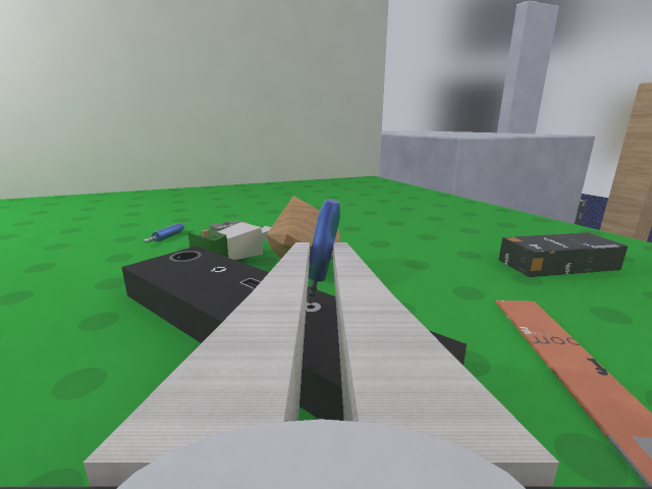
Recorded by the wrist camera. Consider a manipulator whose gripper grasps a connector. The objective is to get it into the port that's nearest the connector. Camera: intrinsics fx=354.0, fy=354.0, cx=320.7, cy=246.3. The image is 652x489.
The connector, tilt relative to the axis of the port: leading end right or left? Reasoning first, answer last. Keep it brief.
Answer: Leading end at (310, 302)
50 mm back along its center line: (332, 202)
If it were straight, that would be at (308, 199)
The difference has a component of 23.4 px right
At about 2.32 px/mm, that's 23.4 / 2.32 = 10.1 mm
Its rear end leans asin(10.1 / 50) = 12° that way, so its leading end points left
Answer: left
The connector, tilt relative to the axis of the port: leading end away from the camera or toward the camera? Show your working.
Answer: If it were straight, the connector would be seen about 62° from end-on
It's seen about 61° from end-on
Its rear end leans 62 - 61 = 1° toward the camera, so its leading end points away from the camera
Answer: away
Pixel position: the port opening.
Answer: (310, 306)
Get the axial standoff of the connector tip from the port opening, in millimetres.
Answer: 3.0
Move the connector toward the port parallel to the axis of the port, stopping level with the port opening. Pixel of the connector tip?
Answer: (310, 307)
